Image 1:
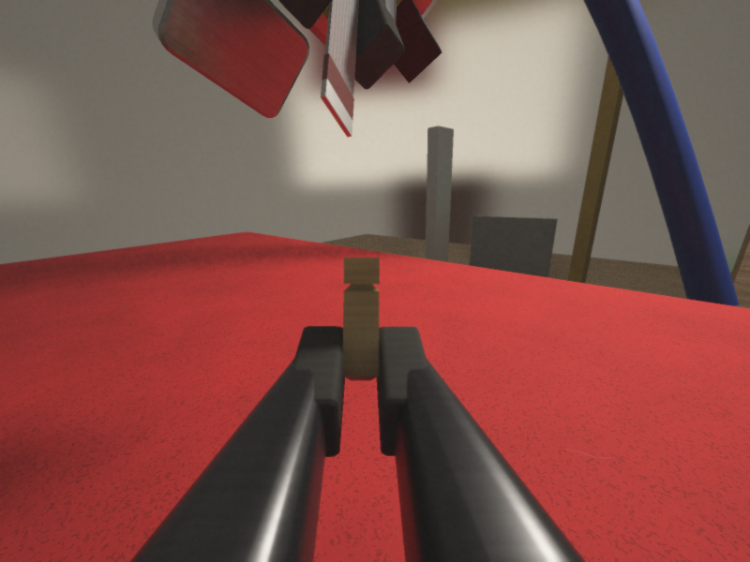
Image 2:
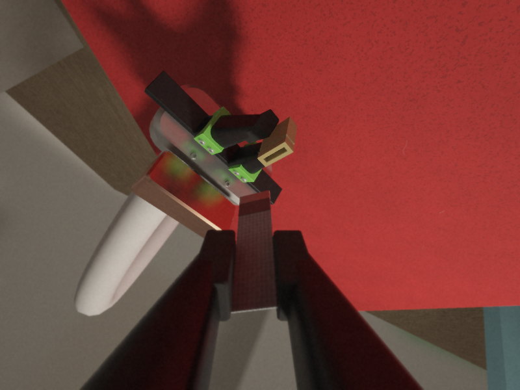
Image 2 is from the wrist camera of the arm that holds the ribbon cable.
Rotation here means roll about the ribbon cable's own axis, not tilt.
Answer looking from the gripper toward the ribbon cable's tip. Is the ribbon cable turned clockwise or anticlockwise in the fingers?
Anticlockwise
